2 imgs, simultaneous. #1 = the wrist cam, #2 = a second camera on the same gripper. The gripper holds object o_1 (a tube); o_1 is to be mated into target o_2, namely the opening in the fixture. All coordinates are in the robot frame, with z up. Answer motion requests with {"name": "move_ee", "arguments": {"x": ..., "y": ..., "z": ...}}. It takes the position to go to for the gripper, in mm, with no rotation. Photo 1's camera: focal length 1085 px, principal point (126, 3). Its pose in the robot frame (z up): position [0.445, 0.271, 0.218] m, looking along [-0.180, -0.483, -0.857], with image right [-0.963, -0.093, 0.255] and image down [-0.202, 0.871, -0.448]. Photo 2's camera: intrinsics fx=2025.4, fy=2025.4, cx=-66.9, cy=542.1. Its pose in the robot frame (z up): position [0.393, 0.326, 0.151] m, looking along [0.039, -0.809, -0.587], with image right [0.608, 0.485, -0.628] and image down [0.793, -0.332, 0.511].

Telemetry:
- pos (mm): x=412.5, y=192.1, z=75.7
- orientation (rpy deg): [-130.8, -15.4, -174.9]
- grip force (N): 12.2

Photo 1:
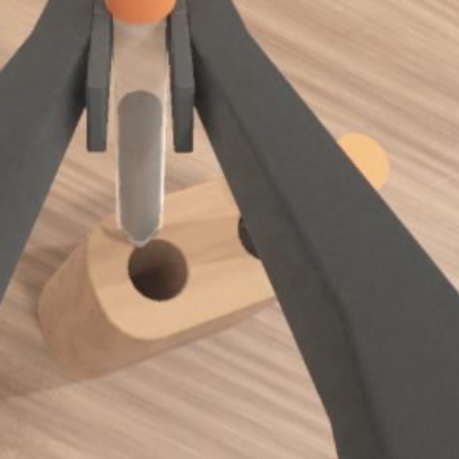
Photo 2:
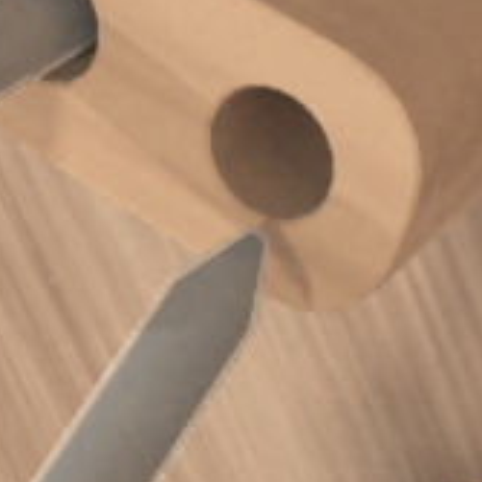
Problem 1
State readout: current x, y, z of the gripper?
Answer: x=412.5, y=192.1, z=75.7

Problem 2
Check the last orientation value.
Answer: [-130.8, -15.4, -174.9]
